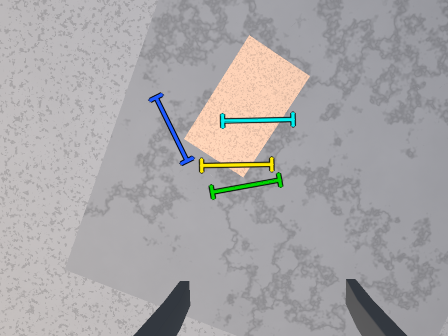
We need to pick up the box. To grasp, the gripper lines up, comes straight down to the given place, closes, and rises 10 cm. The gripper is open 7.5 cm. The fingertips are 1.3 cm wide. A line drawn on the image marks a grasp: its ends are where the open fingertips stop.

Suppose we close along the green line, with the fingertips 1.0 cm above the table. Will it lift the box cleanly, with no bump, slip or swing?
No
